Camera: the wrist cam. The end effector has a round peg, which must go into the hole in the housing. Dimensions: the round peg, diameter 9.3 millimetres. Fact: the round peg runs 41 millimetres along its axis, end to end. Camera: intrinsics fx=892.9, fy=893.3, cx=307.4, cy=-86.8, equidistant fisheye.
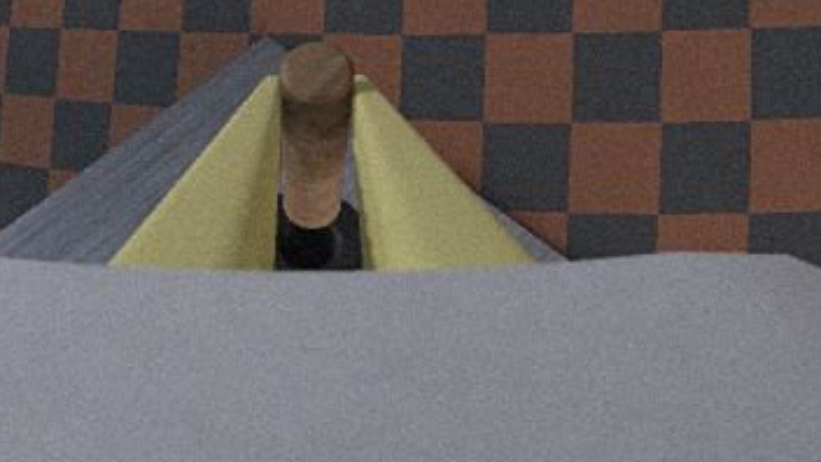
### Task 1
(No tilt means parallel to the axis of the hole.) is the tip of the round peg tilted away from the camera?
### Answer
yes

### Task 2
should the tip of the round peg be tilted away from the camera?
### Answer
no

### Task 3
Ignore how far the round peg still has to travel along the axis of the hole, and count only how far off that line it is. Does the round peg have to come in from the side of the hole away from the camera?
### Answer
Yes

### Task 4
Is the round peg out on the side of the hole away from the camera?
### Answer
Yes

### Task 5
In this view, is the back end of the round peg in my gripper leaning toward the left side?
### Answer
Yes

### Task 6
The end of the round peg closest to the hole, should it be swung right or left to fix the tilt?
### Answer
It should be swung left.

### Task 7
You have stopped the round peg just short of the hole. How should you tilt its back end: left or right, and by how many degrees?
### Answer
Right, 2.9°
